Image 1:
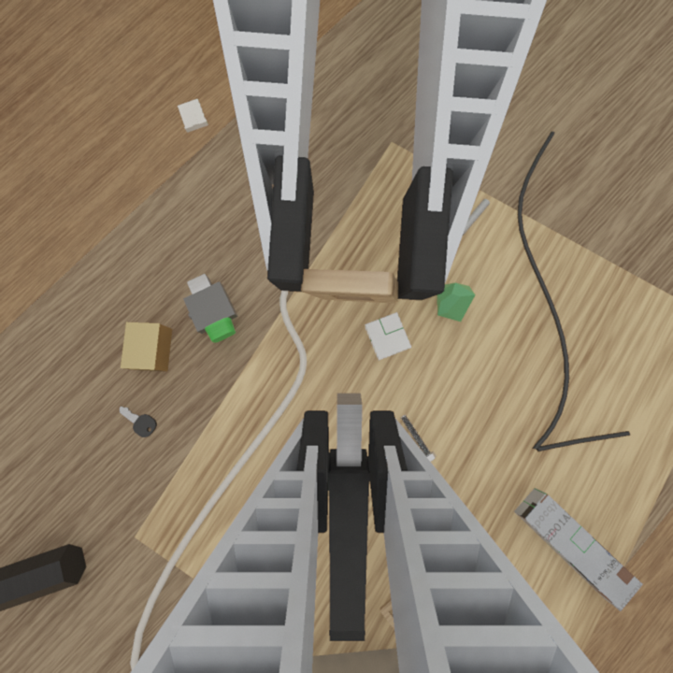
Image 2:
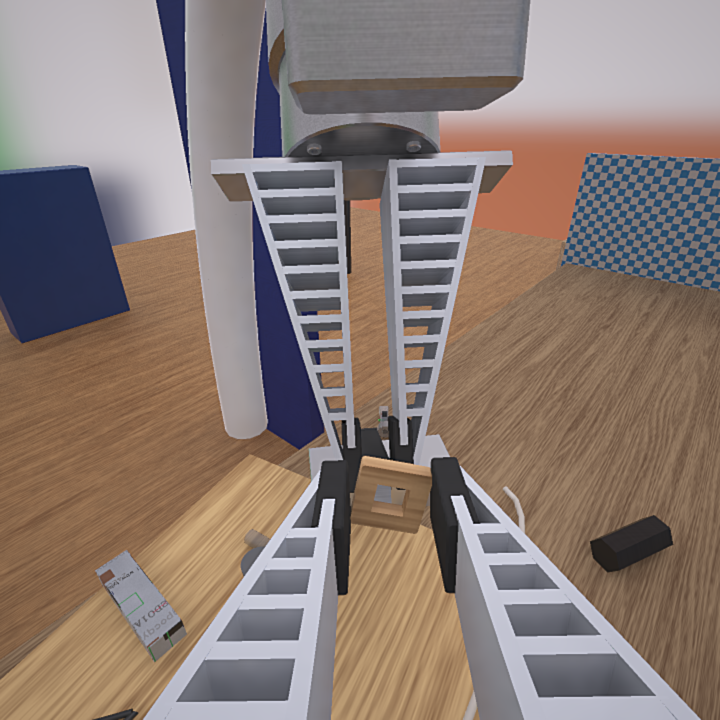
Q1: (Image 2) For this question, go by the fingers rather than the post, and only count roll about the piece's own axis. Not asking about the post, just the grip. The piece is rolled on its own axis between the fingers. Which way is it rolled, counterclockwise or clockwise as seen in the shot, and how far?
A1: Clockwise, 13°
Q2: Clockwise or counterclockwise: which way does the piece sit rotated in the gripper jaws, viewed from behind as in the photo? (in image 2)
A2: Clockwise
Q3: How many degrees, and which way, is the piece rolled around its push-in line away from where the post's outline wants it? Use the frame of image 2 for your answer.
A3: 13° clockwise.
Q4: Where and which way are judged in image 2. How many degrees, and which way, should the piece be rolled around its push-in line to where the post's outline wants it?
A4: 13° counterclockwise.
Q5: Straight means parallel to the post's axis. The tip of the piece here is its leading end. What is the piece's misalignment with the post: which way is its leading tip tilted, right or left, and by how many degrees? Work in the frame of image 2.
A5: Right, 8 degrees
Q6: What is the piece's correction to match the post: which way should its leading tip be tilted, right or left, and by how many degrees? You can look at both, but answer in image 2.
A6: Left, 8 degrees
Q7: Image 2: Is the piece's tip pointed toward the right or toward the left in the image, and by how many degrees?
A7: Toward the right, 8°
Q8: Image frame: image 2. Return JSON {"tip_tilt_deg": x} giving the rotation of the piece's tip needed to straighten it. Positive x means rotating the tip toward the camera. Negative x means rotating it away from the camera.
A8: {"tip_tilt_deg": -17}
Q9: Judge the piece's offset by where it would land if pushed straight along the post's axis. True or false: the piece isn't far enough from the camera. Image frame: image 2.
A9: True
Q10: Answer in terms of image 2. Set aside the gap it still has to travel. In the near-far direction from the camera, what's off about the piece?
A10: It's too near the camera.
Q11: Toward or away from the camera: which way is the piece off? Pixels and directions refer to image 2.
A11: Toward the camera
